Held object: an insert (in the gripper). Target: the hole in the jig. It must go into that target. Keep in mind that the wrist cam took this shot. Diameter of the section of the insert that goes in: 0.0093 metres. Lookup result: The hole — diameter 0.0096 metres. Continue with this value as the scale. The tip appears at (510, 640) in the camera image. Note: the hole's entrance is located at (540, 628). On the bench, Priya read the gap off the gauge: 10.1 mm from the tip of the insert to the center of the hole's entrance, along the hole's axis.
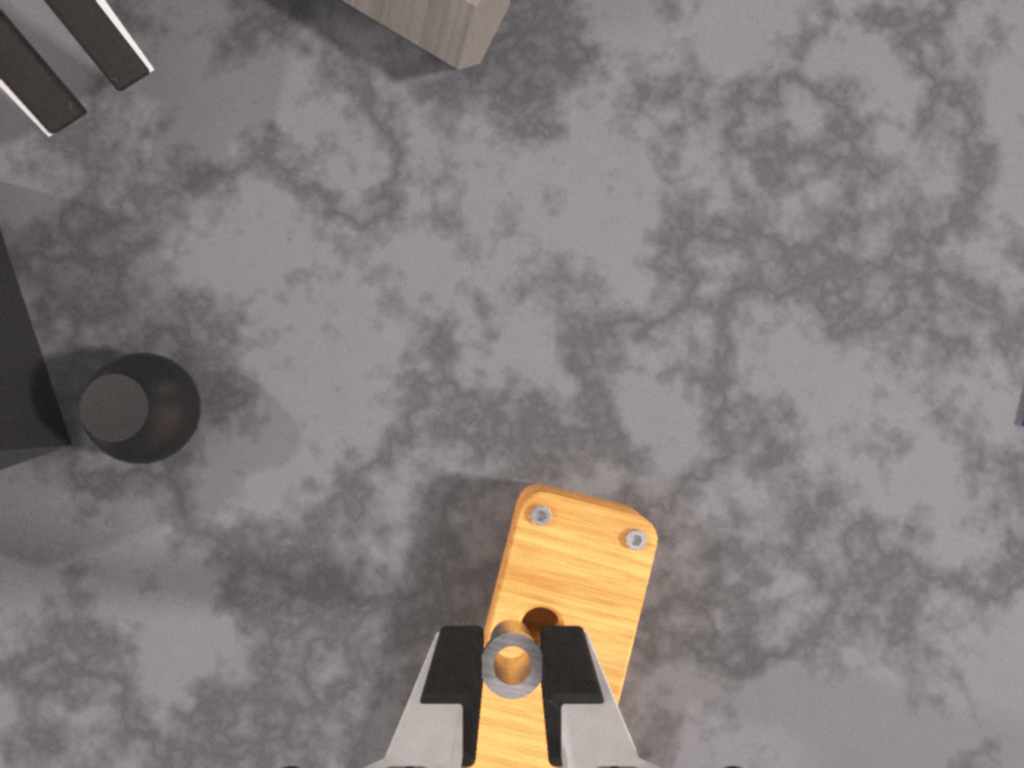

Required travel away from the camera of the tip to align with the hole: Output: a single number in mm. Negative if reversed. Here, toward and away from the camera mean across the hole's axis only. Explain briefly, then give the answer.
Tip at (510, 640), hole at (540, 628)
Gap along the axis ≈ 10.1 mm
Pushed straight in, it lands at (510, 626)
Its miss has a component of 4.5 px closer to the camera
Scale that way ≈ 4.26 px/mm
Offset = 4.5 / 4.26 = 1.1 mm
Final answer: +1.1

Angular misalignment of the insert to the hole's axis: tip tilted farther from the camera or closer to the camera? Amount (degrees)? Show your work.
Tip at (510, 640)
10 mm back along its center line: (511, 653)
If it were straight, that would be at (510, 656)
The difference has a component of 3.1 px closer to the camera
At about 4.86 px/mm, that's 3.1 / 4.86 = 0.6 mm
Its back end leans asin(0.6 / 10) = 3° that way, so its tip points farther from the camera
Final answer: Farther, 3°

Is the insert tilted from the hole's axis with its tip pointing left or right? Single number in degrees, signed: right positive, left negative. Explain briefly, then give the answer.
Tip at (510, 640)
10 mm back along its center line: (511, 653)
If it were straight, that would be at (510, 656)
The difference has a component of 0.9 px right
At about 4.8 px/mm, that's 0.9 / 4.8 = 0.2 mm
Its back end leans asin(0.2 / 10) = 1° that way, so its tip points left
Final answer: -1
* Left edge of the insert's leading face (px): (489, 642)
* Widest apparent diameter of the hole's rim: 41 px
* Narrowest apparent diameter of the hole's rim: 40 px
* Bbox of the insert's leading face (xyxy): [489, 619, 531, 662]
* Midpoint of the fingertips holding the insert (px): (512, 653)
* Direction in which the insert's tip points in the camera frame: [-0.02, 0.10, 0.99]
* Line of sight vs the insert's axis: 14°
